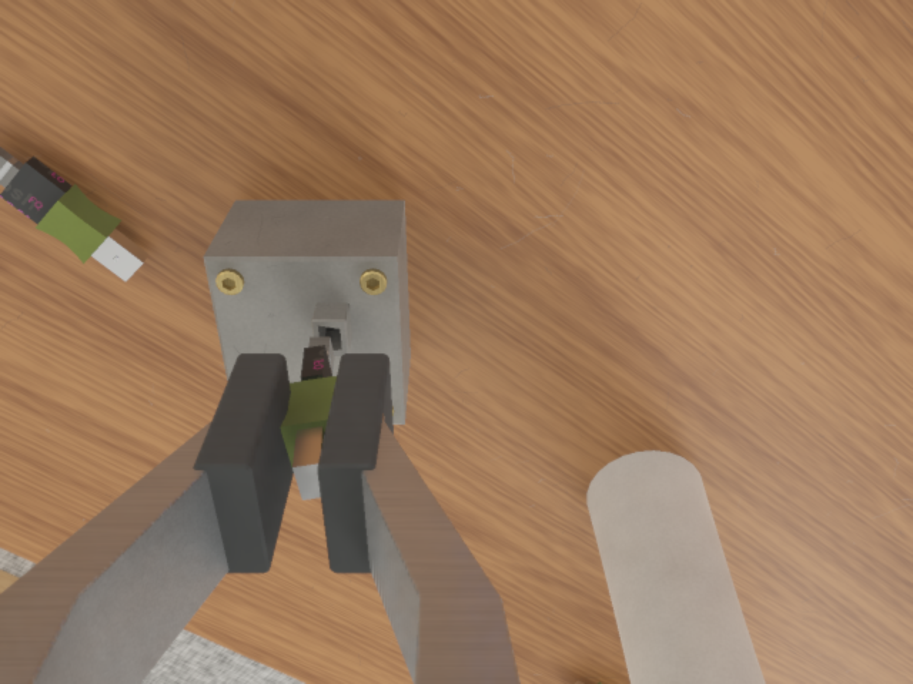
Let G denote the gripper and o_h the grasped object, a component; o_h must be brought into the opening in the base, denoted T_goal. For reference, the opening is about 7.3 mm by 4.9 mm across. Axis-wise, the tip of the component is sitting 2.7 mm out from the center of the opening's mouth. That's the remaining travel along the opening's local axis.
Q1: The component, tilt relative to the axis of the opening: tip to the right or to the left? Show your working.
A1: Tip at (322,347)
30 mm back along its center line: (315,432)
If it were straight, that would be at (300,434)
The difference has a component of 13.4 px to the right
At about 5.29 px/mm, that's 13.4 / 5.29 = 2.5 mm
Its tail end leans asin(2.5 / 30) = 5° that way, so its tip points to the left
=> Left

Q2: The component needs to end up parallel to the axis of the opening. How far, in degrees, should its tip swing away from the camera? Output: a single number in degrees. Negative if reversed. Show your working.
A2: Tip at (322,347)
30 mm back along its center line: (315,432)
If it were straight, that would be at (300,434)
The difference has a component of 4.4 px nearer to the camera
At about 3.99 px/mm, that's 4.4 / 3.99 = 1.1 mm
Its tail end leans asin(1.1 / 30) = 2° that way, so its tip points further from the camera
=> -2

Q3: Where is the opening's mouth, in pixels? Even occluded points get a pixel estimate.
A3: (330,339)

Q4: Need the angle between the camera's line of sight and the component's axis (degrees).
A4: 33

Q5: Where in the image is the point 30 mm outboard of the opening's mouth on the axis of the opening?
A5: (309,423)

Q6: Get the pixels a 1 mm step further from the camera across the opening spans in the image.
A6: 3.7

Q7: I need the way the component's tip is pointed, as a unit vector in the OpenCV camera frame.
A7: [-0.09, -0.54, 0.84]

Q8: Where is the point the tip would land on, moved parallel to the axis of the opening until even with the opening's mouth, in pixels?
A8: (324,340)

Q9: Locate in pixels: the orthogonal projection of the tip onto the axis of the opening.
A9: (328,345)
